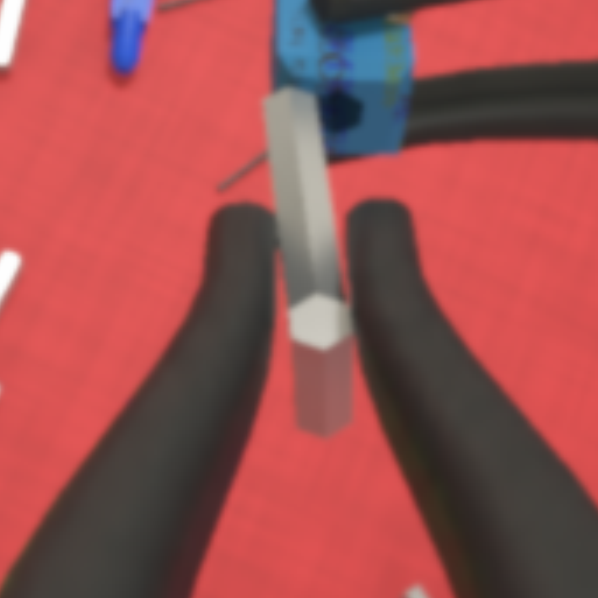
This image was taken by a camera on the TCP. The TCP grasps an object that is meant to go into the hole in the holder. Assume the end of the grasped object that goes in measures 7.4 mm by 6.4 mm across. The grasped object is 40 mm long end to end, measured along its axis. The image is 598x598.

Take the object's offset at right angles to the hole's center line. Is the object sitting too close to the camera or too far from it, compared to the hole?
Too close

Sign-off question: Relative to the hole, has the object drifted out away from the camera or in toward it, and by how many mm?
In toward the camera, 2.6 mm

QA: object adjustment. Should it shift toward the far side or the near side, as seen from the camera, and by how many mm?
Far side, 2.6 mm

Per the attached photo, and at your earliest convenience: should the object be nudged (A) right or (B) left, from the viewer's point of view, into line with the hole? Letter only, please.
A

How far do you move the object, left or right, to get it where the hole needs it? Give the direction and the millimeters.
5.7 mm right

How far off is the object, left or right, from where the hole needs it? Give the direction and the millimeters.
5.7 mm left

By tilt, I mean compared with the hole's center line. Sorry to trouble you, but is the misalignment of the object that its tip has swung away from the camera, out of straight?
No

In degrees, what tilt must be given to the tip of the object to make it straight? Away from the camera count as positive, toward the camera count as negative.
+3°

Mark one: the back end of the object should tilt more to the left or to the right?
left
